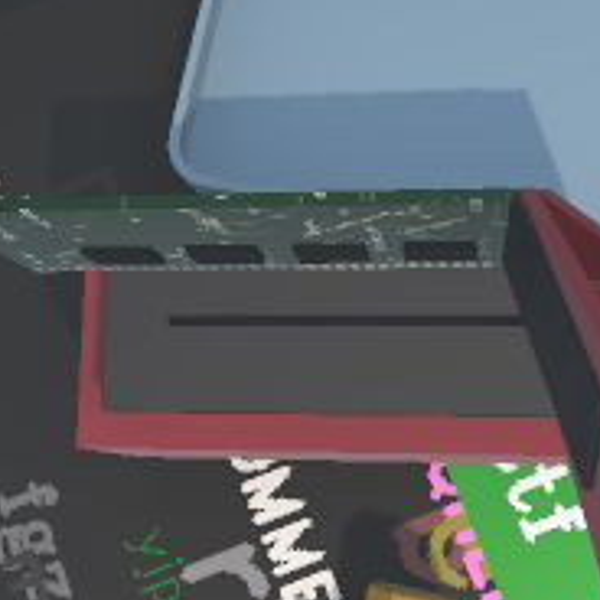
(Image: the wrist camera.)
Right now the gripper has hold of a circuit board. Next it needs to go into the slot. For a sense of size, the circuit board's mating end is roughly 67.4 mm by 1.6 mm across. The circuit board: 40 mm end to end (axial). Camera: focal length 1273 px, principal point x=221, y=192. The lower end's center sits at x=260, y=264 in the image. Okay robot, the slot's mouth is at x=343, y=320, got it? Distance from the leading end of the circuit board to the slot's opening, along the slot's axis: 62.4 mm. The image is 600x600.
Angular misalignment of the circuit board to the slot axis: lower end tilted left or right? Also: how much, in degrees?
0°
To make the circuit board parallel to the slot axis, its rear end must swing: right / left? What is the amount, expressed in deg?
0°
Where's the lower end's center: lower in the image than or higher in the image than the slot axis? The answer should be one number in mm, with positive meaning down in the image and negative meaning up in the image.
0.3
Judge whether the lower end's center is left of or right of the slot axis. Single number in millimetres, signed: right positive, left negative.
-5.8
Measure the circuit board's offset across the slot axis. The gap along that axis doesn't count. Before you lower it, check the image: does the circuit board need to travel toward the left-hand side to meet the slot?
No
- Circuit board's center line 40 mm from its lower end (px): x=204, y=200
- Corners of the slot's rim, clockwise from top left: x=171, y=315, x=523, y=314, x=524, y=326, x=171, y=326
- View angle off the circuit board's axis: 14°
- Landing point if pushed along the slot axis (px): x=312, y=323
